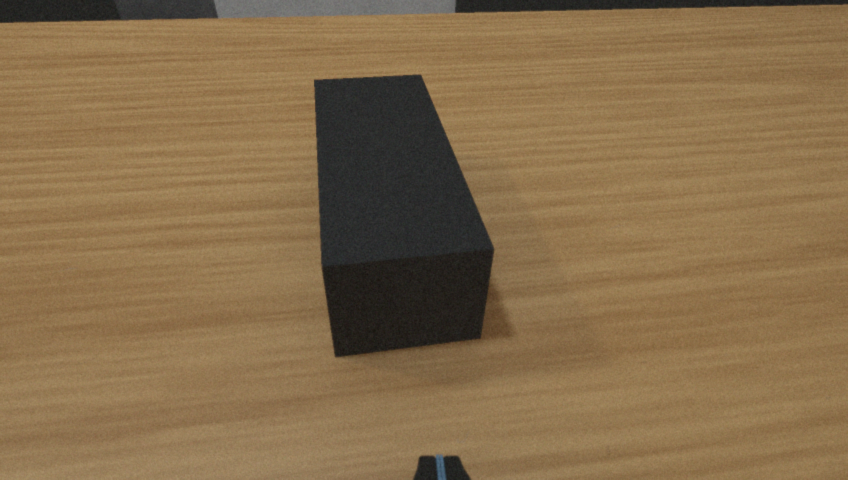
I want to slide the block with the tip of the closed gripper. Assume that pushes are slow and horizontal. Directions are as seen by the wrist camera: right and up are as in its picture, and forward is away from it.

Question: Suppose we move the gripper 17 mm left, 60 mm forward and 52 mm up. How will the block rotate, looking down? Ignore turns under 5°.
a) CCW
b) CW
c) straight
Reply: c

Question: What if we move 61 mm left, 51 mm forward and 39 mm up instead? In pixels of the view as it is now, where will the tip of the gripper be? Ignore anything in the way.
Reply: [292, 325]

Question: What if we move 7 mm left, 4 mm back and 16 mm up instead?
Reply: [418, 427]

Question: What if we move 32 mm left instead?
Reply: [340, 471]
